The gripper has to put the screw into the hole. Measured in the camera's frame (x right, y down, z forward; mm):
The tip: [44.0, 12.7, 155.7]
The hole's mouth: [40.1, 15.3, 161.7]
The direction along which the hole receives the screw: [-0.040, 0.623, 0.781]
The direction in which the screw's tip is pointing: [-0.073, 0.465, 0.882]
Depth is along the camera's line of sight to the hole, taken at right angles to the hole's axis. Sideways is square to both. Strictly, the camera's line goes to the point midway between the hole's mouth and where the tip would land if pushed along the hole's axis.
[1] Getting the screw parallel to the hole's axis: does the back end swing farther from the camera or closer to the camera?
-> farther
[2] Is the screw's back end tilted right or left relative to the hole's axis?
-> right
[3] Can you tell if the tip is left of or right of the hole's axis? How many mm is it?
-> right, 4.0 mm
